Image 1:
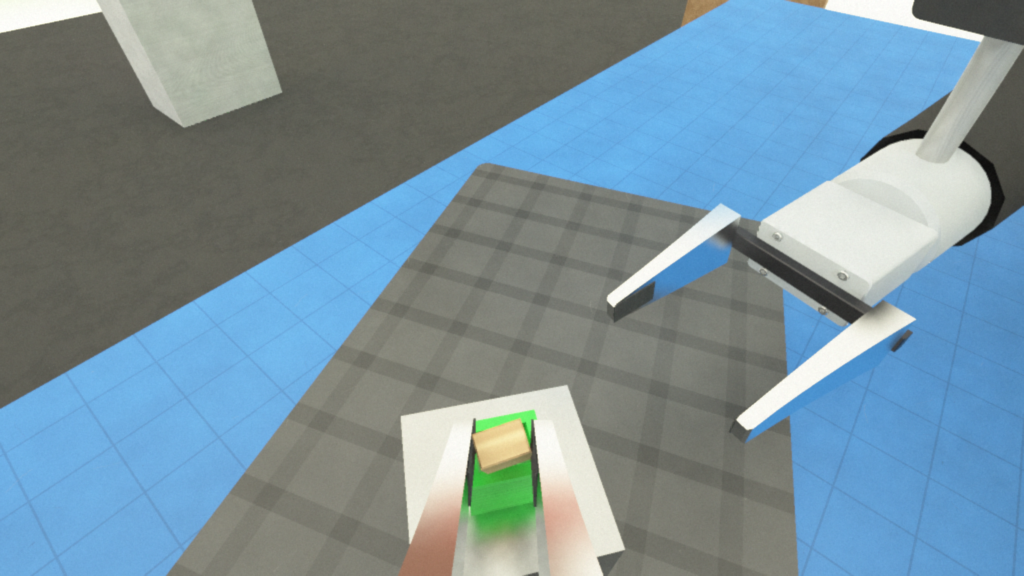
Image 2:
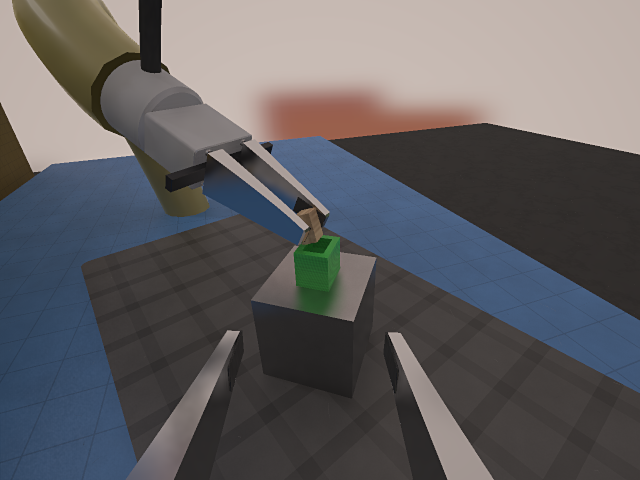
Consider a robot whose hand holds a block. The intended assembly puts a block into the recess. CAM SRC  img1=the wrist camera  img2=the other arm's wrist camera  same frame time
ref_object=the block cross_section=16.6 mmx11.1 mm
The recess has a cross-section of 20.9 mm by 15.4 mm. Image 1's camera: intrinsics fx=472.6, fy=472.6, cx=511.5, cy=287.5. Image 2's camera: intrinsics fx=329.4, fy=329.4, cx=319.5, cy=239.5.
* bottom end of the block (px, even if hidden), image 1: (505, 450)
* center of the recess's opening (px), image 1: (503, 446)
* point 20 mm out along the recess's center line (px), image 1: (503, 419)
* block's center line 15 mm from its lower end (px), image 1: (502, 445)
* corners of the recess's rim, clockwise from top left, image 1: (471, 432), (525, 422), (536, 460), (478, 472)
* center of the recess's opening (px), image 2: (317, 244)
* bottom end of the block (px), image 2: (313, 240)
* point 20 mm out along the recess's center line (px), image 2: (316, 219)
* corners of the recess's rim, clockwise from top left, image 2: (312, 236), (332, 239), (323, 253), (302, 250)
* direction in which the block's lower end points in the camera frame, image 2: [0.26, 0.93, 0.24]
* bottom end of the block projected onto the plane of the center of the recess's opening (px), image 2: (313, 244)
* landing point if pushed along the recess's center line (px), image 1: (505, 454)
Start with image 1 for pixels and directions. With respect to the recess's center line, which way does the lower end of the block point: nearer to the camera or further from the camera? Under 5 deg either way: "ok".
further
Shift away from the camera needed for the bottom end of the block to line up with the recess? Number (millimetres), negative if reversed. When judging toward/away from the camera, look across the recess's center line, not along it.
+3
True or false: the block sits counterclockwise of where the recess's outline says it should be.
True.
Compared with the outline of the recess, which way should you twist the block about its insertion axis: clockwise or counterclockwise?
Twist it clockwise.
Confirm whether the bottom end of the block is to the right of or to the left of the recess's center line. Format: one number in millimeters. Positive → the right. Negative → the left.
+1
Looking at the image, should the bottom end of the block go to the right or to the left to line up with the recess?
left
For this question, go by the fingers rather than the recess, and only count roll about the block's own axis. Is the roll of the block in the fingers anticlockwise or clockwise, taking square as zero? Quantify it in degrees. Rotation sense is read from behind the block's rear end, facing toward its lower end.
anticlockwise, 18 deg
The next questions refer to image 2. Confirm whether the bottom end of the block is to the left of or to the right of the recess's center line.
left
